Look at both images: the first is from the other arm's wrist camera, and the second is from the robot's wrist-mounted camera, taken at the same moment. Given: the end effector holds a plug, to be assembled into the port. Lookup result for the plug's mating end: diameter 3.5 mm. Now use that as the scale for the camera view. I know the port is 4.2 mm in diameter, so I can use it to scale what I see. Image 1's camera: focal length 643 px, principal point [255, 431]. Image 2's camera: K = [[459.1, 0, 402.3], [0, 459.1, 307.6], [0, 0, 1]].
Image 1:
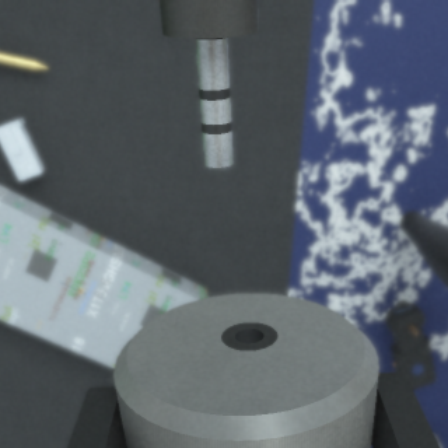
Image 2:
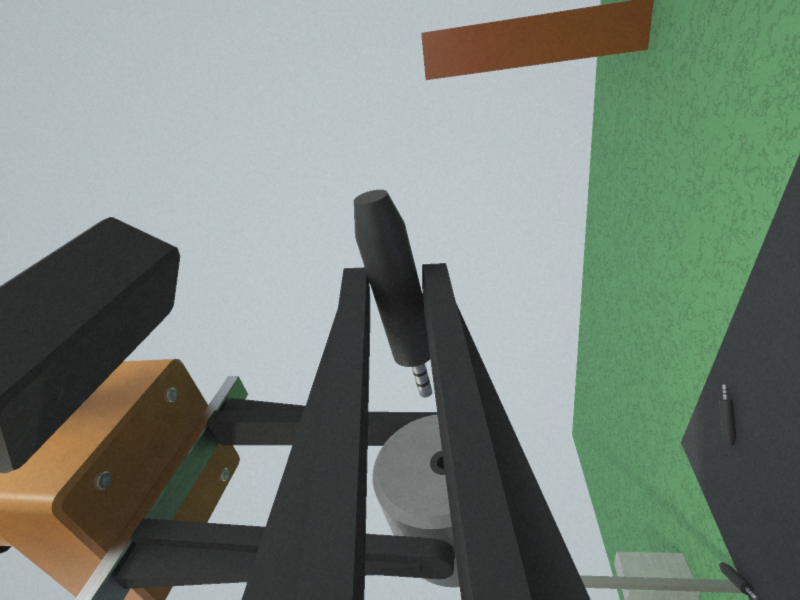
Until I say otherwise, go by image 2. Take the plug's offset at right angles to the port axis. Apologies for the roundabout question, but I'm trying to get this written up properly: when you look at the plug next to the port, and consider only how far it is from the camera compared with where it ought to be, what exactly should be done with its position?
Move it closer to the camera
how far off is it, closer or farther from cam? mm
farther, 2.9 mm
